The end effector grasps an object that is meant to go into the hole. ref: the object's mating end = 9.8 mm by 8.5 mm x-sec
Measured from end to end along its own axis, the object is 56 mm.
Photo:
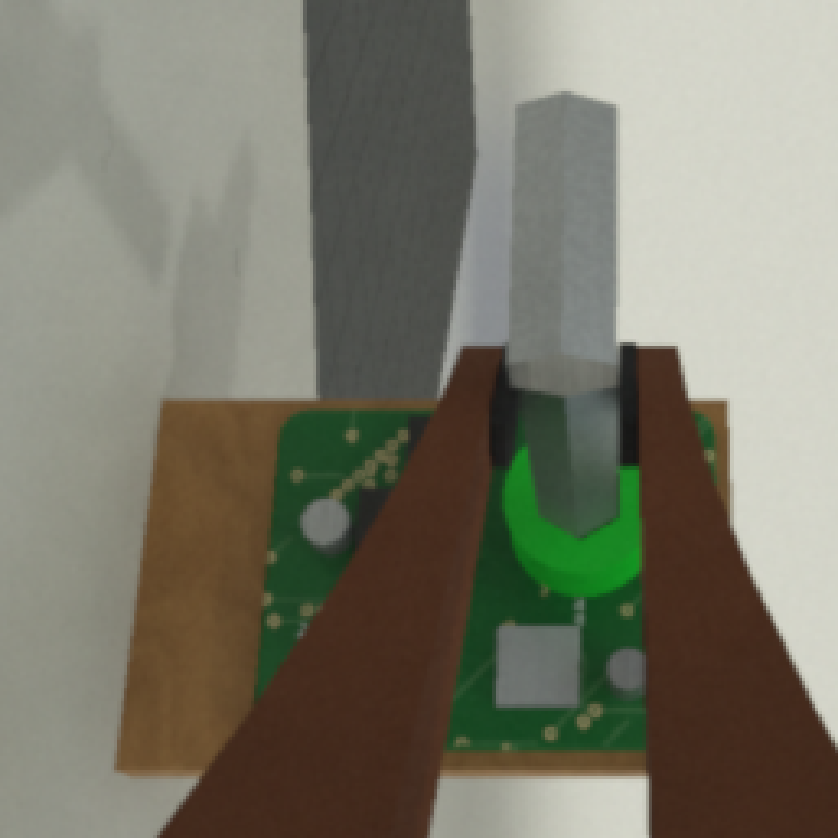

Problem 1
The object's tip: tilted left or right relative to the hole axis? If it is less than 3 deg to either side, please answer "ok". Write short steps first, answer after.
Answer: Tip at (578, 495)
50 mm back along its center line: (564, 323)
If it were straight, that would be at (564, 327)
The difference has a component of 0.1 px right
At about 12.46 px/mm, that's 0.1 / 12.46 = 0.0 mm
Its back end leans asin(0.0 / 50) = 0° that way
Answer: ok
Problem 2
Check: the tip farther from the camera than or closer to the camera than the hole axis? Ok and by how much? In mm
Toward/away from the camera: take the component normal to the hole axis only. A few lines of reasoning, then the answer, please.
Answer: Tip at (578, 495), hole at (580, 495)
Gap along the axis ≈ 8.8 mm
Pushed straight in, it lands at (580, 516)
Its miss has a component of 20.6 px closer to the camera
Scale that way ≈ 8.67 px/mm
Offset = 20.6 / 8.67 = 2.4 mm
Answer: 2.4 mm closer
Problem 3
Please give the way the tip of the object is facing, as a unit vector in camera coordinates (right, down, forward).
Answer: [0.00, 0.44, 0.90]
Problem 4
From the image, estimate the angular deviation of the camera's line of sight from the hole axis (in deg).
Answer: 15
